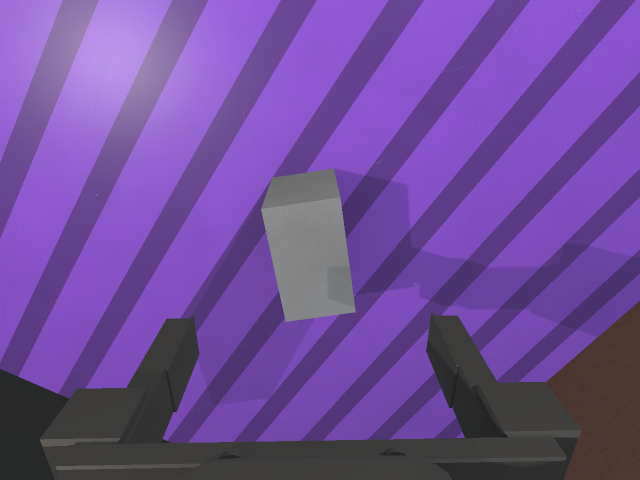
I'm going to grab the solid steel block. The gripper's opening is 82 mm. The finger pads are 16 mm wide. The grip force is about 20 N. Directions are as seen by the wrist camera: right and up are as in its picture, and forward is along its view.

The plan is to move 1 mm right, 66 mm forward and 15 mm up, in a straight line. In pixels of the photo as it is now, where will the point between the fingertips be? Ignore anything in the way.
[316, 275]

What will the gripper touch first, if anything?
Nothing

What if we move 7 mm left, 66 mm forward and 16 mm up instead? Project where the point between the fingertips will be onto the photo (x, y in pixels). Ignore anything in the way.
[301, 272]

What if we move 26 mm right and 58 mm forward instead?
[367, 306]

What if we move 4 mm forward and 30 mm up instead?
[313, 248]

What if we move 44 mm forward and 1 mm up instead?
[314, 309]
